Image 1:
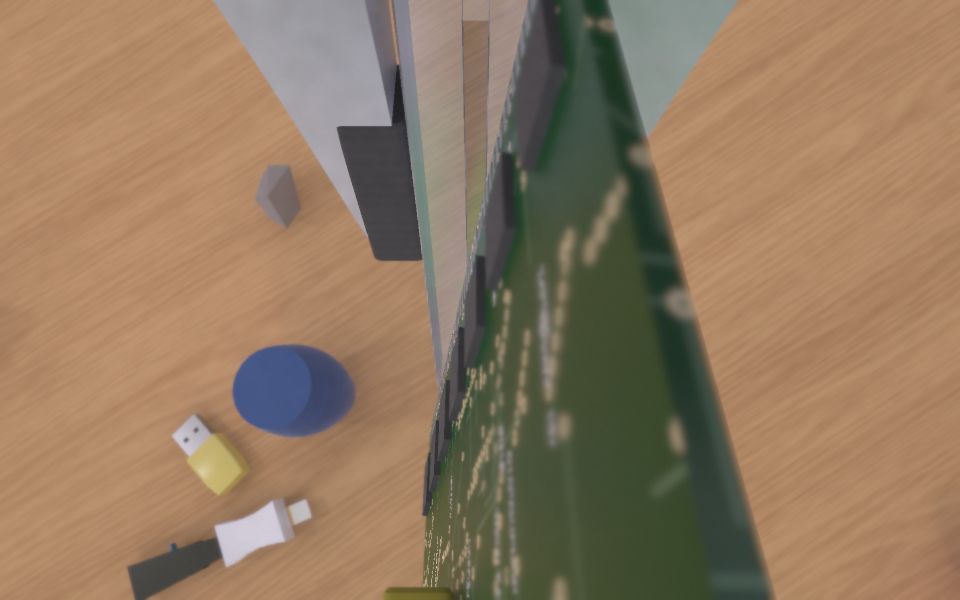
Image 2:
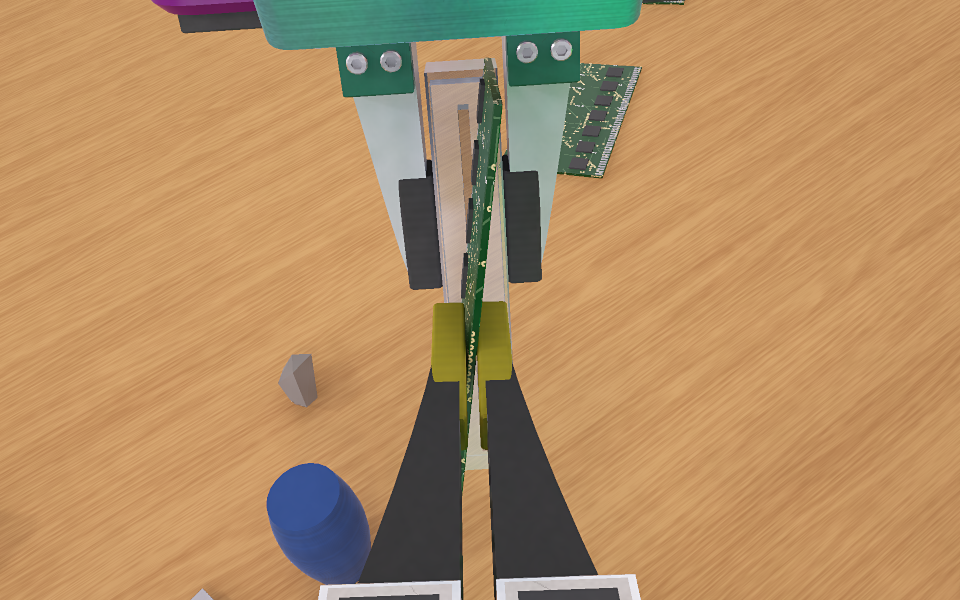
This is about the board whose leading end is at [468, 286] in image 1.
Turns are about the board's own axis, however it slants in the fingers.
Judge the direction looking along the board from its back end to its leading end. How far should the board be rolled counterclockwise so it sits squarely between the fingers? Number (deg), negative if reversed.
6.7
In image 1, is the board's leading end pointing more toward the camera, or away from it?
away
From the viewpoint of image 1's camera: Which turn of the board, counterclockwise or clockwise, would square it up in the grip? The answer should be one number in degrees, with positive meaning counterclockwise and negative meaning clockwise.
6.7
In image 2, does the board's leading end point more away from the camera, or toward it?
away
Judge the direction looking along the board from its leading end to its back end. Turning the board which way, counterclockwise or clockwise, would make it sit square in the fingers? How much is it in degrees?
clockwise, 6.7 deg
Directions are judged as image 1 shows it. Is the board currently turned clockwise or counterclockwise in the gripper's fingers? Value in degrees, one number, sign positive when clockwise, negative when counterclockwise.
6.7
